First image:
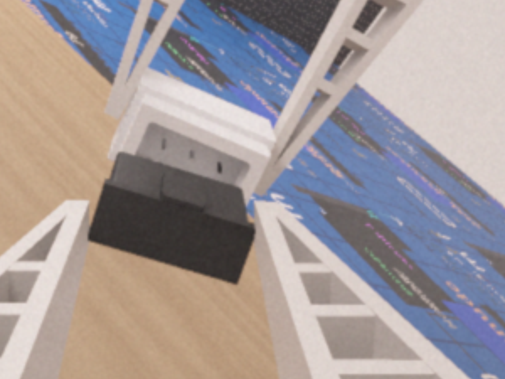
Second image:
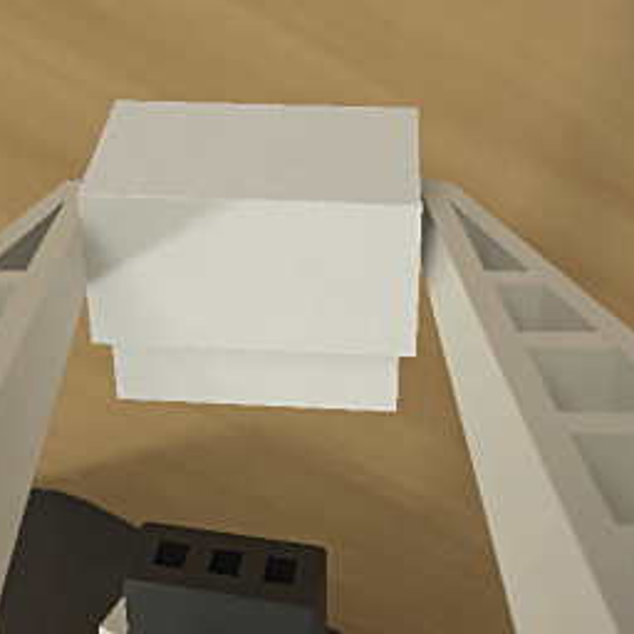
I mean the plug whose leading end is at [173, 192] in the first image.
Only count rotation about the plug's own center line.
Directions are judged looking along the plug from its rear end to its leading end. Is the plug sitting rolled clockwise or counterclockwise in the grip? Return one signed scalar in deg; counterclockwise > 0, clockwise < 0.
-17.2
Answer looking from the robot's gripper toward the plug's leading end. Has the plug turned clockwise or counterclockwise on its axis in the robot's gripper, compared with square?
Clockwise
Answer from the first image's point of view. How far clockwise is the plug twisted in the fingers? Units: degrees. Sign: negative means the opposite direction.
17.2
